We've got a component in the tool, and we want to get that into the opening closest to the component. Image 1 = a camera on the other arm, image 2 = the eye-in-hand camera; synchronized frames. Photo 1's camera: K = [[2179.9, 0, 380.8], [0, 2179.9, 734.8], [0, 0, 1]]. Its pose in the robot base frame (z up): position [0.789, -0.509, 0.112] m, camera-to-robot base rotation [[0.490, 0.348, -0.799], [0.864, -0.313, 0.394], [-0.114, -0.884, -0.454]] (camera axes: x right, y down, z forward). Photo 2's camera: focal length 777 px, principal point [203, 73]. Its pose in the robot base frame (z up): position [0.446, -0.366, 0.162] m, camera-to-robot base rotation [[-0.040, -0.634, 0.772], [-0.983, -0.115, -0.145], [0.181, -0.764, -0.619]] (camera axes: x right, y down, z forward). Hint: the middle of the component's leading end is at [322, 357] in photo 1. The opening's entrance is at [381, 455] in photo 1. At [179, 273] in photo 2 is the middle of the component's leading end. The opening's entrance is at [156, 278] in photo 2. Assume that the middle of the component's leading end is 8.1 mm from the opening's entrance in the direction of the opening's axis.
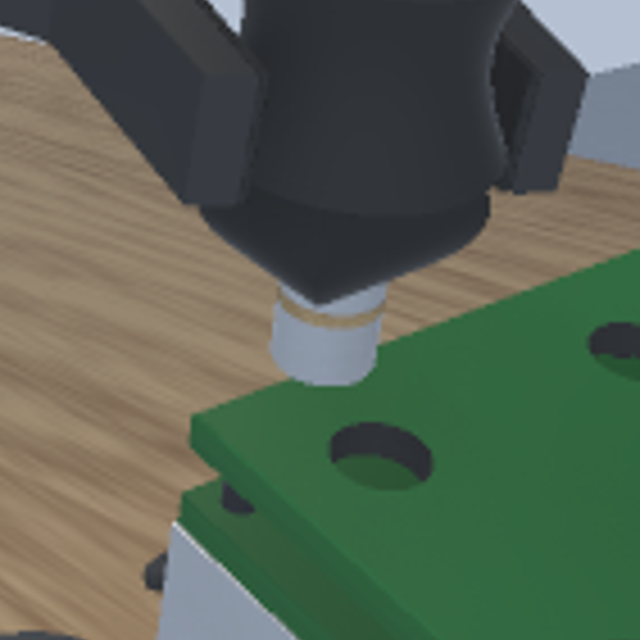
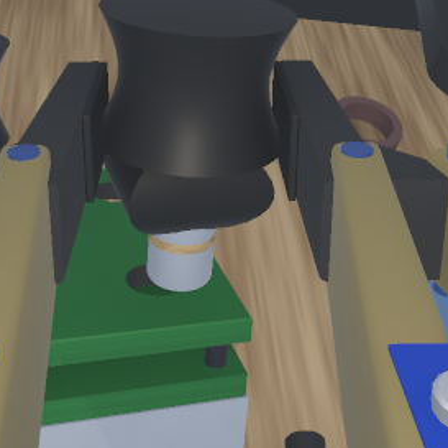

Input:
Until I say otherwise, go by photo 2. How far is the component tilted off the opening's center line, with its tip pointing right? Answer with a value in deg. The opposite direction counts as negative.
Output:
0
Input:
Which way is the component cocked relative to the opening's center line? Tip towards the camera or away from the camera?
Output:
Away
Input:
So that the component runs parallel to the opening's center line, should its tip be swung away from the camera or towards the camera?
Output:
Towards
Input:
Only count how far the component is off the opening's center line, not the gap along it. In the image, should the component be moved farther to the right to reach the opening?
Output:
No
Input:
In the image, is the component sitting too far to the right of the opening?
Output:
Yes
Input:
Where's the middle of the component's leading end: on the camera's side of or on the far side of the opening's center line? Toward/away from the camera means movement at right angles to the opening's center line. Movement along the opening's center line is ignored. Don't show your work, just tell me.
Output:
Camera's side
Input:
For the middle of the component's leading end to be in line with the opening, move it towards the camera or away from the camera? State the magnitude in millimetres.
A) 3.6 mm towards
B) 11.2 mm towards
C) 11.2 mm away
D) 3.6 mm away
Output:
C
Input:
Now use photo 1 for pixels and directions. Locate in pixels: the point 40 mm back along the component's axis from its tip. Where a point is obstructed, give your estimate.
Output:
[363, 66]
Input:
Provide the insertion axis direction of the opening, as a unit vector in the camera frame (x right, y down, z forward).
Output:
[-0.17, 0.69, 0.70]
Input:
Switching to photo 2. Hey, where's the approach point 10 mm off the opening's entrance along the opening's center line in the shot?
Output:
[158, 238]
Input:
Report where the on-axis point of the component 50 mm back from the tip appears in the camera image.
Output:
[196, 43]
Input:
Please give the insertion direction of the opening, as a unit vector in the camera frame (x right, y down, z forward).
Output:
[-0.07, 0.96, 0.26]
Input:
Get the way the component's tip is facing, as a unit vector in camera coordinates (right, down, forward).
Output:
[-0.07, 0.95, 0.32]
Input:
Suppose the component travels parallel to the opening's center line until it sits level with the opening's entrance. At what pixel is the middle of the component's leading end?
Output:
[176, 307]
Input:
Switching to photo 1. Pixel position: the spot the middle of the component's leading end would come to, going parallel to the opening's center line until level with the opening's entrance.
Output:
[313, 408]
